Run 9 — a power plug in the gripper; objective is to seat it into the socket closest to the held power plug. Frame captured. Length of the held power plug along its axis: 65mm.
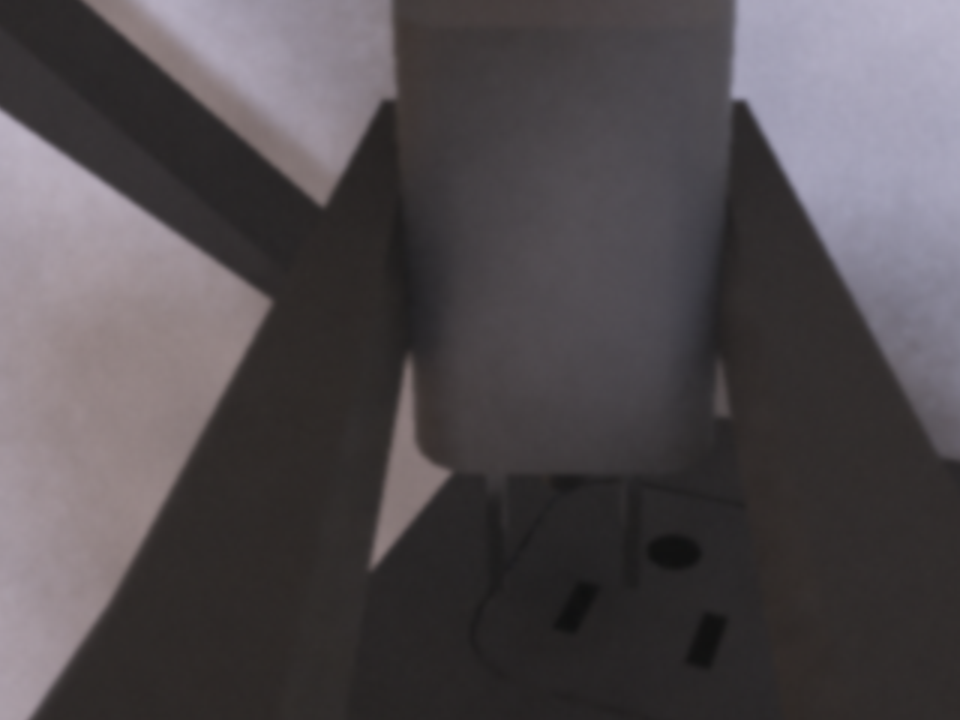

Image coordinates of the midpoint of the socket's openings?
(656, 588)
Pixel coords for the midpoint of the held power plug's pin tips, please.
(564, 521)
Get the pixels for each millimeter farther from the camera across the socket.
6.9
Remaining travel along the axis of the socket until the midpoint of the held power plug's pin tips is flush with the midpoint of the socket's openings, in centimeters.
0.38 cm
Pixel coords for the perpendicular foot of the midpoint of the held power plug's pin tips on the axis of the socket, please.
(656, 552)
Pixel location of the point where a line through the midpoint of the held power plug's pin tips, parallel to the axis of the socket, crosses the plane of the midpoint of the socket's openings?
(564, 556)
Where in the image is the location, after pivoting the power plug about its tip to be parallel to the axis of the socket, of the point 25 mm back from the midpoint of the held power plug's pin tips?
(560, 286)
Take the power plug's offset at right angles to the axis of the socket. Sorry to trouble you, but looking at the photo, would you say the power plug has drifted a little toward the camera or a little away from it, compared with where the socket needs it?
away
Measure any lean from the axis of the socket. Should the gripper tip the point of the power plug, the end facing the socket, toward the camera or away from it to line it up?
Toward the camera
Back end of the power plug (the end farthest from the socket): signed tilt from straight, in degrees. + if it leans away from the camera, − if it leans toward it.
-12°
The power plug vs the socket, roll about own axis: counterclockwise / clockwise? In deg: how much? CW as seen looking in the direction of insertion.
21° counterclockwise
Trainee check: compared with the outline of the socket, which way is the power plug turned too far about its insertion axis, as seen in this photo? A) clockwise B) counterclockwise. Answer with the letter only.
B
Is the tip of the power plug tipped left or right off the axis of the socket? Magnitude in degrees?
1° left
